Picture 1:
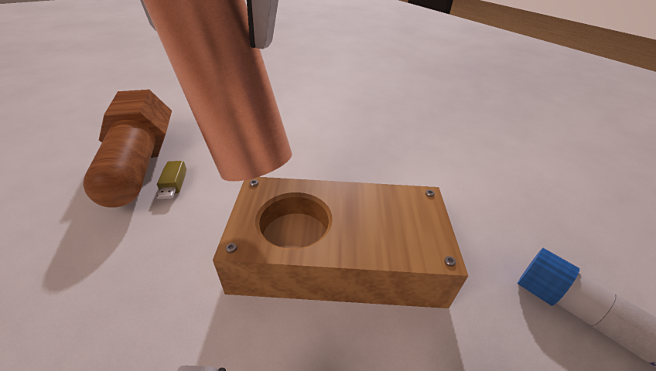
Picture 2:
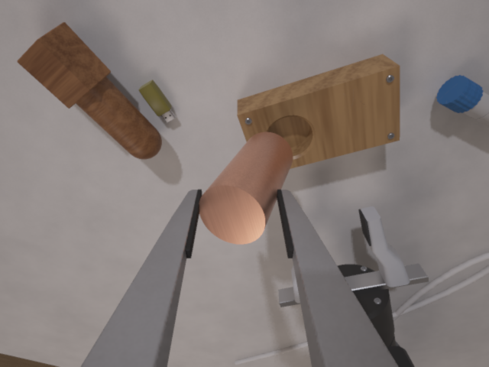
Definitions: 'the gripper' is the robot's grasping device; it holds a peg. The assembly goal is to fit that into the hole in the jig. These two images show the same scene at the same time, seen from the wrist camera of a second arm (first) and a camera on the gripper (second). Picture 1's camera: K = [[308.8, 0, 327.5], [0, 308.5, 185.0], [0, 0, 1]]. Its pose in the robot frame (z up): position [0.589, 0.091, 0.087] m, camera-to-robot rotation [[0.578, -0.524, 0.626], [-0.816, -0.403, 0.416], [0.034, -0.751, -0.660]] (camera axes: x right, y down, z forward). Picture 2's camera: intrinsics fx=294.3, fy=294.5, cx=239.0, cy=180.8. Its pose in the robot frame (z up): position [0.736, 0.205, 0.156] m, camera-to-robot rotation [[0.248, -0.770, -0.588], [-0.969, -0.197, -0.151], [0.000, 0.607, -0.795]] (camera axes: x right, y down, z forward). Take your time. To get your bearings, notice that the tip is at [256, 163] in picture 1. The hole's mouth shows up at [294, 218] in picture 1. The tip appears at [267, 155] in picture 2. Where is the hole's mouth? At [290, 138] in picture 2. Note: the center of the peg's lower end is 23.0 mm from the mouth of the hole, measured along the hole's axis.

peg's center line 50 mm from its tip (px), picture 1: [204, 21]
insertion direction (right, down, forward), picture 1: [-0.03, 0.75, 0.66]
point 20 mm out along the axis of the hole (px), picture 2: [294, 155]
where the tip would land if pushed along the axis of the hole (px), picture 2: [265, 136]
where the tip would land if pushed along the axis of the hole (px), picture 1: [262, 205]
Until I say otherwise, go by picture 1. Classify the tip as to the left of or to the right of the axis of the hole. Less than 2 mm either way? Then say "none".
left
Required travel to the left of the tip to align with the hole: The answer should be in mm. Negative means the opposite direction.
-12.6
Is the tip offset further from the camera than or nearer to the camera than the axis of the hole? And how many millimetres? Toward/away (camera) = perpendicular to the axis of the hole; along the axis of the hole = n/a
further, 10.0 mm
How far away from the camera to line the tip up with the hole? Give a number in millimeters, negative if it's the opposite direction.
-10.0
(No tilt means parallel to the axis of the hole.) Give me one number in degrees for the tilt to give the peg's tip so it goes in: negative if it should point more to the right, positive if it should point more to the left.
+12°
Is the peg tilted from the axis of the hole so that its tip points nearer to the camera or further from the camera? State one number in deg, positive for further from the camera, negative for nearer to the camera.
-16
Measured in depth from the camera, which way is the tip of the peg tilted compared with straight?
Toward the camera
